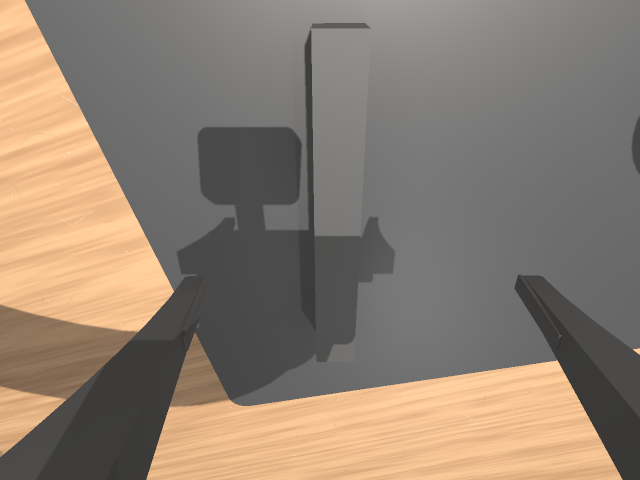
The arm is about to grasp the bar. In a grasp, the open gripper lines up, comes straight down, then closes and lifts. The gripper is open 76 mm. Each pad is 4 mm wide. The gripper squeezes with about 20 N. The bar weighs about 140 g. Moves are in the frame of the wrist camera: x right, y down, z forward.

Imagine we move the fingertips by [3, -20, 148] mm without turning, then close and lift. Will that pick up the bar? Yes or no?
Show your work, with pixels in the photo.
Open fingertips: [278, 223] and [405, 223]
Their height above the table: 15 mm
Way in: clear.
The fingers overlap it by 14 mm from their tips.
Width at the pads: 26 mm
Once gripped, the pads press on it head-on.
Weight: about 140 g
Center of mass: [336, 220], 2 mm horizontally from the middle of where it's gripped
The pads can hold that.
Answer: Yes
